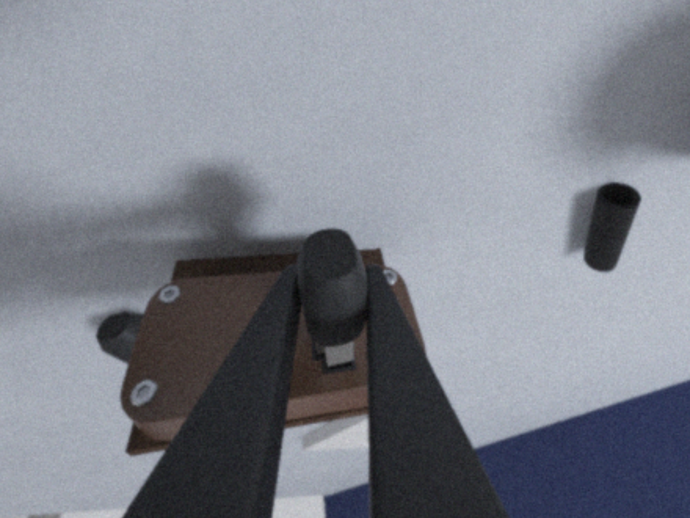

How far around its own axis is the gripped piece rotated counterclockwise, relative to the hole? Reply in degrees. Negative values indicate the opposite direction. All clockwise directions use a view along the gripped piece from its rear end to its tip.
+2

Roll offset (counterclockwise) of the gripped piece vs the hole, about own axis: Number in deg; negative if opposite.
+2

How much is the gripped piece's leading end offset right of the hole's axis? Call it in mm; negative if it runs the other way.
0

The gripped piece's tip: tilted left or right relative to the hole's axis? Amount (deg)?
Right, 9 degrees

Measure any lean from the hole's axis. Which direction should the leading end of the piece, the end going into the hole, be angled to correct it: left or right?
left
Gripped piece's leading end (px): (336,340)
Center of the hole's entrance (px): (336,343)
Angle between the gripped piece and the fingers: 90 degrees
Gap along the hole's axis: 2 mm
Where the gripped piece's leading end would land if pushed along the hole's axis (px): (336,343)
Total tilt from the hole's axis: 9 degrees
